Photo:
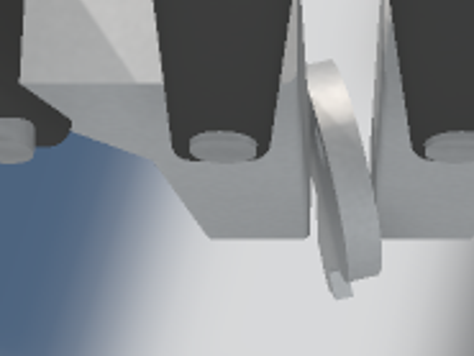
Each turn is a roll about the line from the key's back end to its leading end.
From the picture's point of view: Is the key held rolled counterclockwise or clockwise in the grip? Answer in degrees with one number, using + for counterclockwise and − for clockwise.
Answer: 15

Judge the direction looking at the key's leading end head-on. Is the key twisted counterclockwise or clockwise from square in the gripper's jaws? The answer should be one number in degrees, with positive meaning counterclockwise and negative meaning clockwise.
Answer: -15

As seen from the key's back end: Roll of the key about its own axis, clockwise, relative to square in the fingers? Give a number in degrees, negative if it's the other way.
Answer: -15

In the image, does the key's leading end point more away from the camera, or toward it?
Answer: Away
